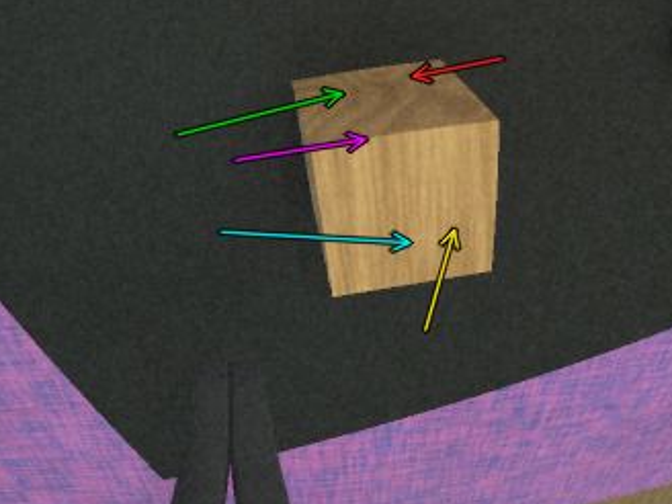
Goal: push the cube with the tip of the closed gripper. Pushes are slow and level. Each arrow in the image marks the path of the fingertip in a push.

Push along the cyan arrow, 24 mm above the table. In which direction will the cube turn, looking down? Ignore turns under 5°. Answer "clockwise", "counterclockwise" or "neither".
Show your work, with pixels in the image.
The push goes from [221, 232] to [409, 242].
In the image, it goes mostly right.
The center of mass is at [391, 170]. Projected to the push's height, it's at [387, 163].
The push's line passes below the center of mass.
Pushing right, below the center of mass, turns it counterclockwise.
Answer: counterclockwise
